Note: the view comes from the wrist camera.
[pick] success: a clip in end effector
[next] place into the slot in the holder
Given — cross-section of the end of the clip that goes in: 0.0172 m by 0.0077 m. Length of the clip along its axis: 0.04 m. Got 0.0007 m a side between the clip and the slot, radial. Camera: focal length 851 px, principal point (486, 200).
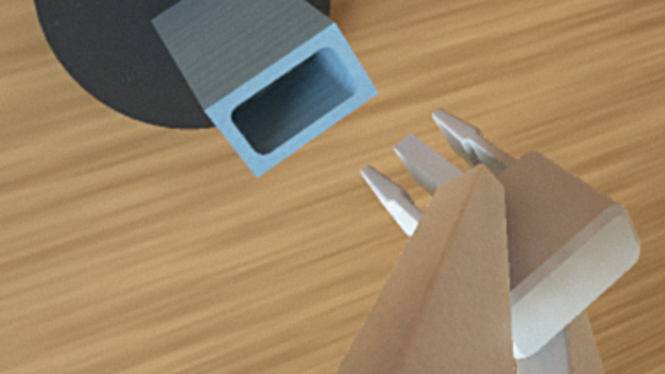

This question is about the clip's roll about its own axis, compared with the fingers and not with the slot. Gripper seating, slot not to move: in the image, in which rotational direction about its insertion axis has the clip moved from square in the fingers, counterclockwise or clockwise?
Clockwise
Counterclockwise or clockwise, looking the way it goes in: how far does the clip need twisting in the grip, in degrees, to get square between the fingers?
counterclockwise, 7 degrees
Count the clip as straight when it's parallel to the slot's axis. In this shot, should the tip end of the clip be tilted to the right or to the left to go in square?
It should be tilted to the right.
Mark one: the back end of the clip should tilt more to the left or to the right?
left
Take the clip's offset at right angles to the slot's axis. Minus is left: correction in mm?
-14 mm
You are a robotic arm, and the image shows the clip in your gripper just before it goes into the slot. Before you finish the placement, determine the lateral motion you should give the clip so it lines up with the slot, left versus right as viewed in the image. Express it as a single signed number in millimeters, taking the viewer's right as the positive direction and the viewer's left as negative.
-14 mm
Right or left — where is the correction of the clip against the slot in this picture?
Left
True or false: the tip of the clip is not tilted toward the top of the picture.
False
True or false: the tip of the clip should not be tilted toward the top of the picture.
True
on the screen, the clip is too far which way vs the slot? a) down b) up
a
